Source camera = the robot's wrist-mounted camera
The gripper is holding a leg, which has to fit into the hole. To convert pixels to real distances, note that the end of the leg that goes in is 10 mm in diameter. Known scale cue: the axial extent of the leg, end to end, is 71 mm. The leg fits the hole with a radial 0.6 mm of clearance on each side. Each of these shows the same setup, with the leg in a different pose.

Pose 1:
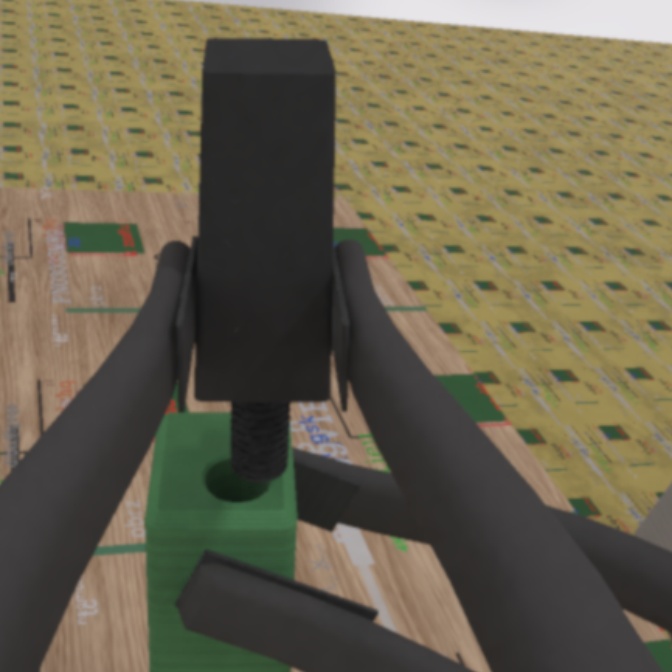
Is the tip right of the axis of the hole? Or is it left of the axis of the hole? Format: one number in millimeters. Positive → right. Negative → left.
3.6

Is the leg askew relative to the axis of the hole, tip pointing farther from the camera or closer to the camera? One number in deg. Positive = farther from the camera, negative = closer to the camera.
0

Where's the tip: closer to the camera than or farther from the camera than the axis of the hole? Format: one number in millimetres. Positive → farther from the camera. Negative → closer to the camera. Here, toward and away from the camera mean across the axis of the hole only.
-0.1
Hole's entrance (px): (237, 477)

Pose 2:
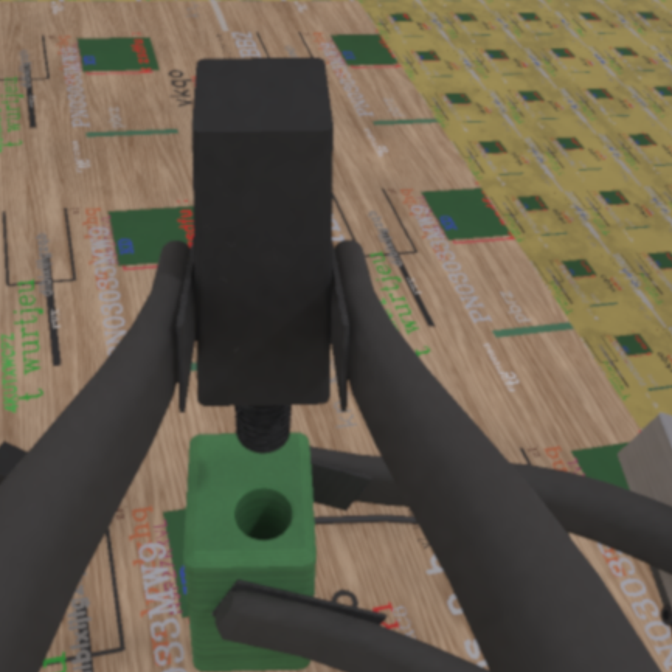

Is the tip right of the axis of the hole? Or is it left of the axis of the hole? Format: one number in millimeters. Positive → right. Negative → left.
0.0

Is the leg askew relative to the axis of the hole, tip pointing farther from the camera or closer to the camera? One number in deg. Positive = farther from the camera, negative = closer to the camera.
0

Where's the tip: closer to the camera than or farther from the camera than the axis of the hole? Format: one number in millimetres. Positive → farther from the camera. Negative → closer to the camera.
0.0
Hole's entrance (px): (263, 512)

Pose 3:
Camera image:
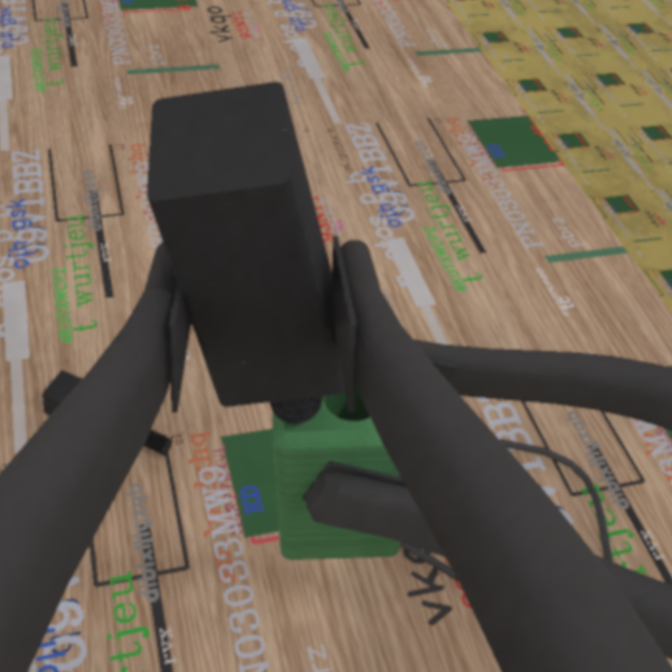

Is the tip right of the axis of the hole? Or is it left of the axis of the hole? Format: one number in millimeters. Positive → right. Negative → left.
-10.3

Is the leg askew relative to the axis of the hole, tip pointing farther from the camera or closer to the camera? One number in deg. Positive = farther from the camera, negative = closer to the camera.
9

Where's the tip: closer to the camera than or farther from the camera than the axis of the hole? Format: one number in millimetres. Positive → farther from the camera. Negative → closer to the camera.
-3.3
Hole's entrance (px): (352, 394)

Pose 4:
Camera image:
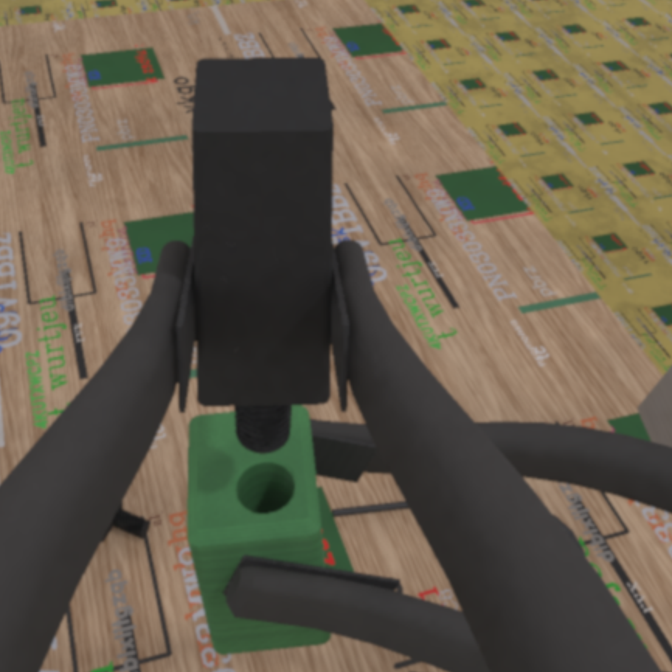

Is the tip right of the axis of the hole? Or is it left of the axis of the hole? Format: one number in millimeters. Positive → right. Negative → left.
1.0

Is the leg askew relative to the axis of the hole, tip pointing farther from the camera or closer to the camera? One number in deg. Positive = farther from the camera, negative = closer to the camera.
1

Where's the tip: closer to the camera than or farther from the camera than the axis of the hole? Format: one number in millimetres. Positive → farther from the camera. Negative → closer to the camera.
-1.9
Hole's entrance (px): (265, 485)

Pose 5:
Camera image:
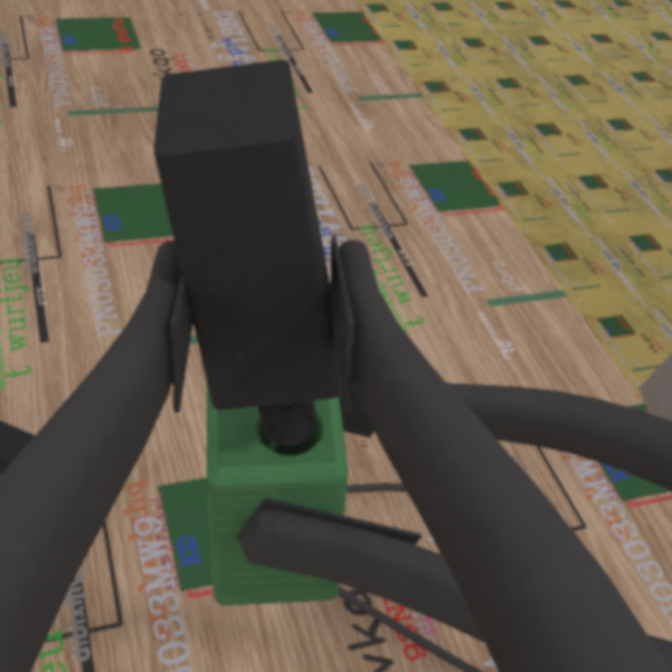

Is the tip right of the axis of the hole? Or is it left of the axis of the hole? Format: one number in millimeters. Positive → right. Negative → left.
0.0

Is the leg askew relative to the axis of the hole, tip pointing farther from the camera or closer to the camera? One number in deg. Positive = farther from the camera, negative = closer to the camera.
3

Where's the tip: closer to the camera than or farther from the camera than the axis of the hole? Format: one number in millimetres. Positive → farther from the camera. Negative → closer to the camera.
-0.3
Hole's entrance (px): (289, 427)

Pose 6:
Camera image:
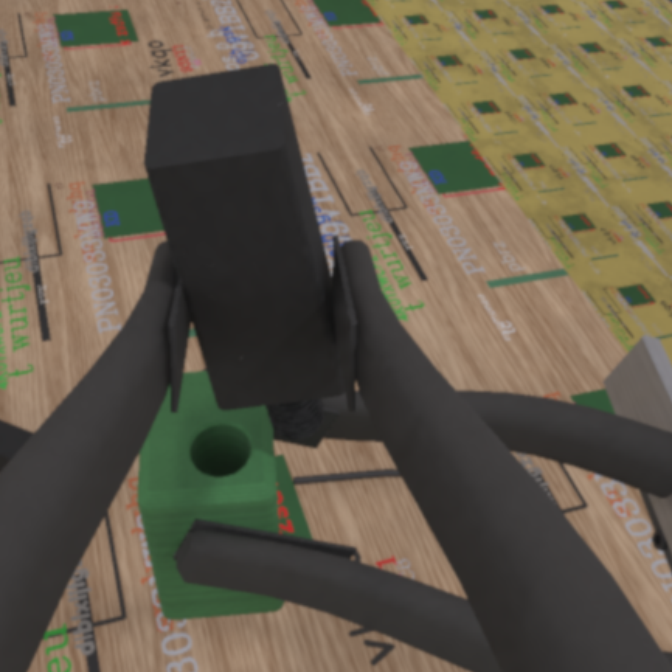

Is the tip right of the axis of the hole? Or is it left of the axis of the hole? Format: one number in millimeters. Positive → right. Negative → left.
14.4

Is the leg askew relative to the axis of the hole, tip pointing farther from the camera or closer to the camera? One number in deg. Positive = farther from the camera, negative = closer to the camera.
3

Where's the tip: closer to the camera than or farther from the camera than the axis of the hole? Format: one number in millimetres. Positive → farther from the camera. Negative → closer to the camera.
0.4
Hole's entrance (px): (220, 448)

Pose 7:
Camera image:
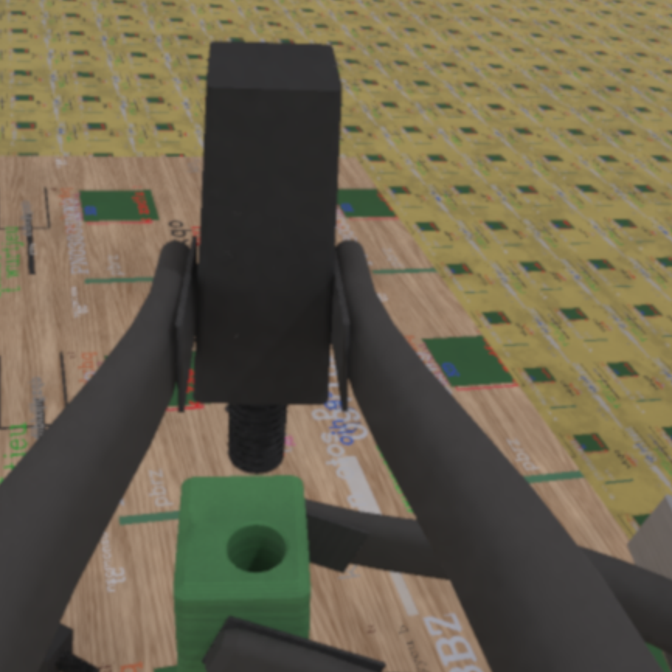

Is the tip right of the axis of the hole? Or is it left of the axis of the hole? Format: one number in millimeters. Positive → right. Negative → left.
0.1

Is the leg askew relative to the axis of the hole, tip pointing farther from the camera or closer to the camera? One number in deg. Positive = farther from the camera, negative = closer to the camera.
1

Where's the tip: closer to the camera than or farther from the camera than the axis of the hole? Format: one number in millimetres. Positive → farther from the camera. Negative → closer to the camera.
-4.2
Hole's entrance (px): (256, 545)

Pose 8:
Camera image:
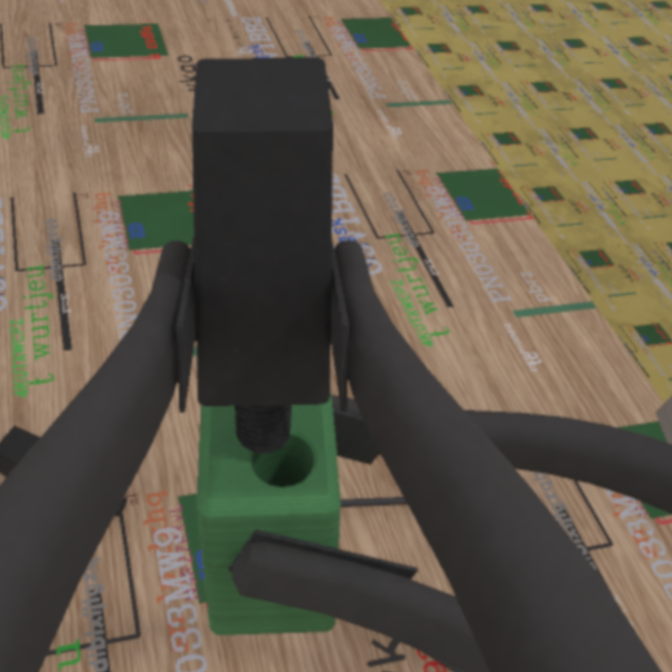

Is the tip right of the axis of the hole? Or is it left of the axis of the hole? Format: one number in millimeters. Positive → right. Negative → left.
-3.3

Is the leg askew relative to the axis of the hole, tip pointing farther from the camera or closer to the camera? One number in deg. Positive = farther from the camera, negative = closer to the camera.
0

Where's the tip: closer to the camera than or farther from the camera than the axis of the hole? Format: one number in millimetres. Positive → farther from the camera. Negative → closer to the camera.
2.8
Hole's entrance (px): (282, 457)
